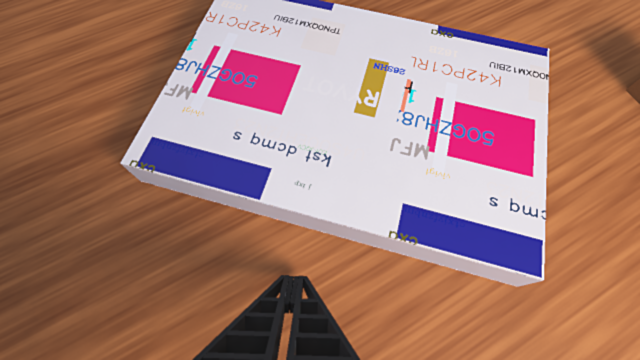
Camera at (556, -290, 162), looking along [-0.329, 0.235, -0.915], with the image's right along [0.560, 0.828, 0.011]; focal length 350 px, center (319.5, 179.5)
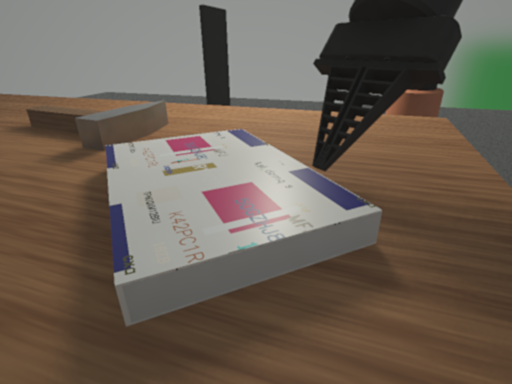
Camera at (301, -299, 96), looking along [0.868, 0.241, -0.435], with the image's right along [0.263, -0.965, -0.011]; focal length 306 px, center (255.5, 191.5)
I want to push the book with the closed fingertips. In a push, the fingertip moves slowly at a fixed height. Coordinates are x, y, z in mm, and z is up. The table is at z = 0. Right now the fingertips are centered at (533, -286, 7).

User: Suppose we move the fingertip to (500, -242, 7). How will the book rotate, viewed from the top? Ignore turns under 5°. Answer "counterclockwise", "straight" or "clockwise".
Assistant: straight

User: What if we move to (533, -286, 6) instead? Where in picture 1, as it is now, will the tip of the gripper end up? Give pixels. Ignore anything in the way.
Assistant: (294, 280)
